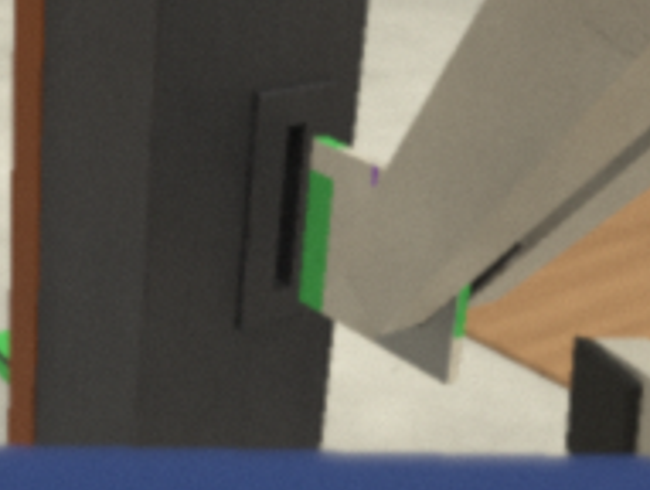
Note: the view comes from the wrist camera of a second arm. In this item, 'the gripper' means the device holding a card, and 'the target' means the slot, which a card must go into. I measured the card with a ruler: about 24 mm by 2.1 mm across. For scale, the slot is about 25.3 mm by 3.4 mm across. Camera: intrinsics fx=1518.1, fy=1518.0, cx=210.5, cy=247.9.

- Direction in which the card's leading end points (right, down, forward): [-0.54, -0.32, 0.78]
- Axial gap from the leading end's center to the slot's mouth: 4.5 mm
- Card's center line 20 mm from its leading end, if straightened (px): x=412, y=269
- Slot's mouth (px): x=289, y=208
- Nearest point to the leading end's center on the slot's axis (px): x=310, y=219
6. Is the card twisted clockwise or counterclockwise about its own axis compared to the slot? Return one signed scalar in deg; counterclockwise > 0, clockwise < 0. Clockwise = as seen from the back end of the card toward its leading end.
-2
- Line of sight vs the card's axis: 42 degrees
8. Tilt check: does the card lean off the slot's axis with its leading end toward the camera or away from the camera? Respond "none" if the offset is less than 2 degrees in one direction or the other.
Away
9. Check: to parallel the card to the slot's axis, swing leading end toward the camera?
Yes
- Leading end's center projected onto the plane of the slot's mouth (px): x=290, y=208
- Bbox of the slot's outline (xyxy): [273, 122, 306, 291]
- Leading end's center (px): x=311, y=219
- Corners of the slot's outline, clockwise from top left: x=288, y=126, x=306, y=122, x=290, y=286, x=273, y=291
